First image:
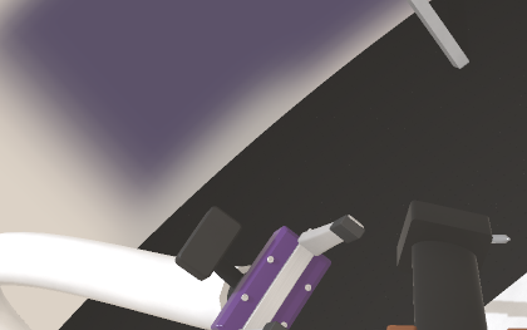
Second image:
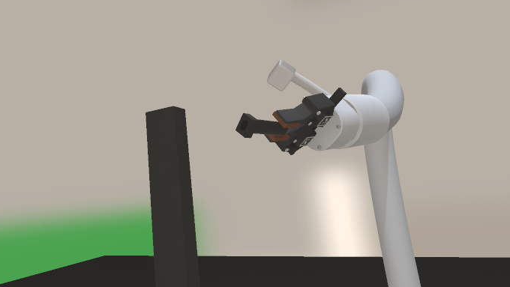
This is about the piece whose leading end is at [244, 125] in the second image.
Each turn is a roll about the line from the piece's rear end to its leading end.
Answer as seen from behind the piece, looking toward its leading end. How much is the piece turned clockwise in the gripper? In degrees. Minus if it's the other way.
16
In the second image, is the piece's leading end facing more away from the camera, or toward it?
Toward
